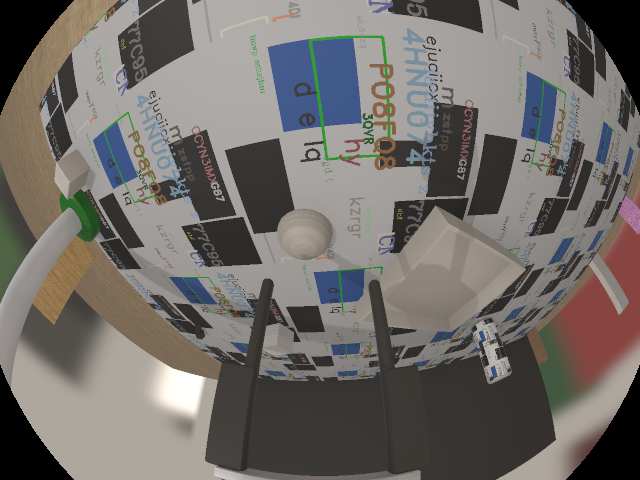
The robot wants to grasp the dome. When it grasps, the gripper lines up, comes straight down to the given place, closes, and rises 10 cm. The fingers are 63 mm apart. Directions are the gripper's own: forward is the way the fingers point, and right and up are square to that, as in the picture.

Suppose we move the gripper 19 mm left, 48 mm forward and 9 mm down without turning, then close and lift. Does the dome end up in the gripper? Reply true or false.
false
